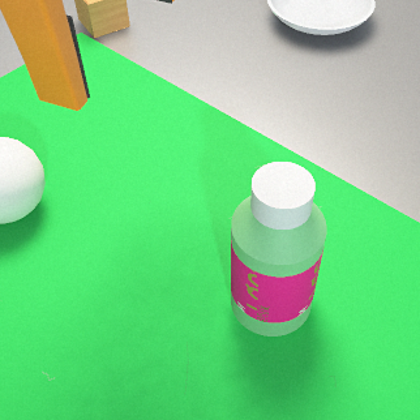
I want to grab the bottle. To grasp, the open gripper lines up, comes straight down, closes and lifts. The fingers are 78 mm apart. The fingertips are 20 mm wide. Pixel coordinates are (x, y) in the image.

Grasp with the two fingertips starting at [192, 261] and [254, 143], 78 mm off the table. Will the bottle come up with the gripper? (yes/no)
no
